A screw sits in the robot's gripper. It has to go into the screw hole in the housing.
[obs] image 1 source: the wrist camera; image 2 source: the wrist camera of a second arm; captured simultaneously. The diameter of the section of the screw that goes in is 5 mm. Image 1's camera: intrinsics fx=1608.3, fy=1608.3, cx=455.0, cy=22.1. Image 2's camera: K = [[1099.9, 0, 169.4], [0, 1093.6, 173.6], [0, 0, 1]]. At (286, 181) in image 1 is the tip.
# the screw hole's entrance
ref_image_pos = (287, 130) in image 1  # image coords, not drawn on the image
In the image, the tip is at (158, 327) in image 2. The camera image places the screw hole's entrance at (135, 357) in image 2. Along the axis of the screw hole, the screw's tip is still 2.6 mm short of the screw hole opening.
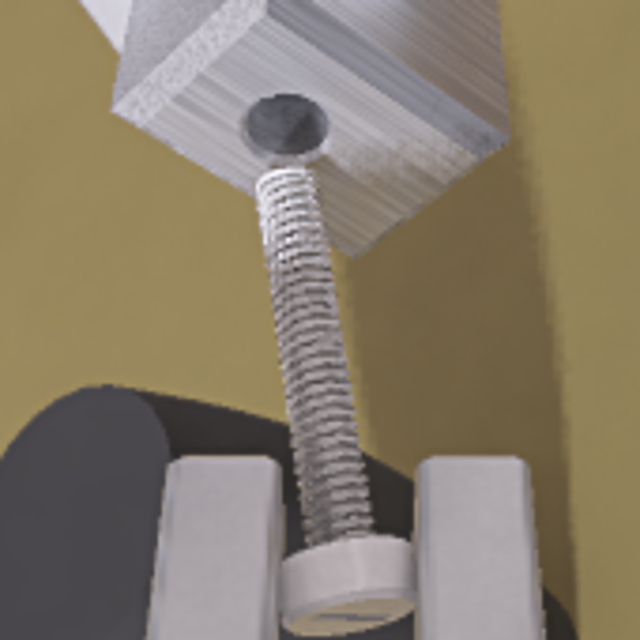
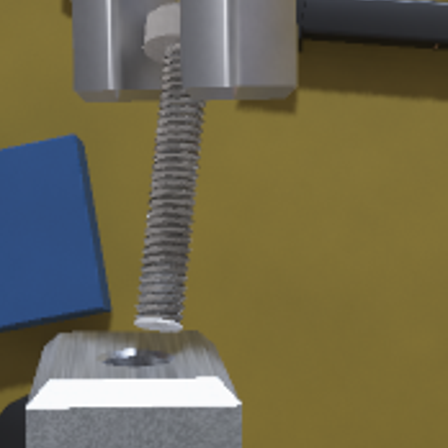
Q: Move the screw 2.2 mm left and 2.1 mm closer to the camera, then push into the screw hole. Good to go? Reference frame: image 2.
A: Not yet. Tilt the screw's back end 6° left and 19° closer to the camera, pivoting on its tip. Then make that move, and slide it straight in.
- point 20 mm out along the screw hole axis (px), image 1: (274, 326)
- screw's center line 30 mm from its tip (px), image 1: (344, 567)
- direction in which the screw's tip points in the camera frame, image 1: [-0.19, -0.82, 0.53]
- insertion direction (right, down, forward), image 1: [-0.04, -0.62, 0.78]
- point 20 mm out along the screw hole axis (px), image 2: (134, 152)
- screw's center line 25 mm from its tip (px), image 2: (183, 92)
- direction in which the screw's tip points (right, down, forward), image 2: [-0.10, 0.95, -0.28]
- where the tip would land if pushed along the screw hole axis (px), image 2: (158, 353)
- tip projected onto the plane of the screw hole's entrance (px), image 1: (288, 158)

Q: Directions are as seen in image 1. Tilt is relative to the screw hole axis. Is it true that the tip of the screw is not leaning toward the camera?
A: No

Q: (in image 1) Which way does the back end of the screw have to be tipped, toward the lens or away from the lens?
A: Toward the lens
